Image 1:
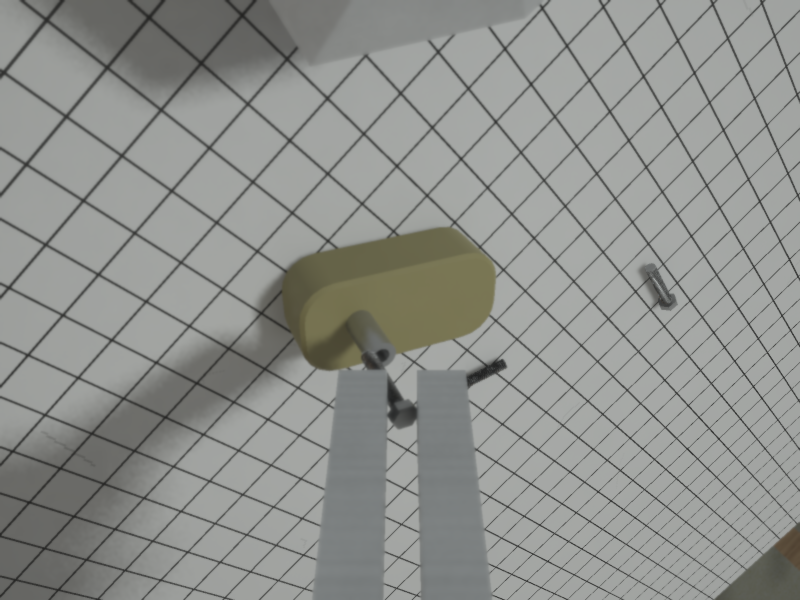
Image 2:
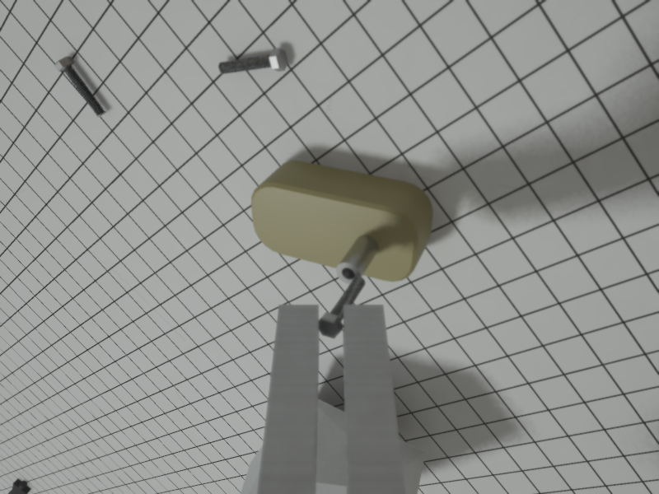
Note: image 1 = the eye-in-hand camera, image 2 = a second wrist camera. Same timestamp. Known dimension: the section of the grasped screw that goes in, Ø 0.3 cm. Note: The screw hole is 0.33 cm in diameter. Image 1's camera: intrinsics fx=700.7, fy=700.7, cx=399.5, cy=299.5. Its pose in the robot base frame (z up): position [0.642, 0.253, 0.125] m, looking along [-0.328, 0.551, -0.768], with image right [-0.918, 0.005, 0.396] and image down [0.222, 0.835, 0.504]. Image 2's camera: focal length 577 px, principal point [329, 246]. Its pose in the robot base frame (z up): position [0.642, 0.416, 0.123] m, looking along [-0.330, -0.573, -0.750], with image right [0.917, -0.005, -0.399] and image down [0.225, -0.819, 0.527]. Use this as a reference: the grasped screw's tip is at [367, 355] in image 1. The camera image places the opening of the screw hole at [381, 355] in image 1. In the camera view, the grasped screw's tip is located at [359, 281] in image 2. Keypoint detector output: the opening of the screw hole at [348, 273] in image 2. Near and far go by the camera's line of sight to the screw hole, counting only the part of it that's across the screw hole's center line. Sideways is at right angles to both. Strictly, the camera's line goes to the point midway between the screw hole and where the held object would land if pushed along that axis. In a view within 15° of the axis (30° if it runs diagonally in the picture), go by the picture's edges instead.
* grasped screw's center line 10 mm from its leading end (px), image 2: [342, 306]
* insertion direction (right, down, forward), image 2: [0.40, -0.53, 0.75]
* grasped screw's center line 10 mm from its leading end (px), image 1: [388, 389]

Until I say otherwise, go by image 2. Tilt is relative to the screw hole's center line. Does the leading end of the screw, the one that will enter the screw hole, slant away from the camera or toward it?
away

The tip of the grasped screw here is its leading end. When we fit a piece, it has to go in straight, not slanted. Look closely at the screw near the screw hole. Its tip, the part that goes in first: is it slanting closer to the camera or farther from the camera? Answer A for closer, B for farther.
B
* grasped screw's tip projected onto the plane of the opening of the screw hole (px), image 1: [367, 354]
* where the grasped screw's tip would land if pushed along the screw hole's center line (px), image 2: [359, 280]
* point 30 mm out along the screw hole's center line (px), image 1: [453, 463]
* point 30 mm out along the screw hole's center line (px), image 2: [288, 363]
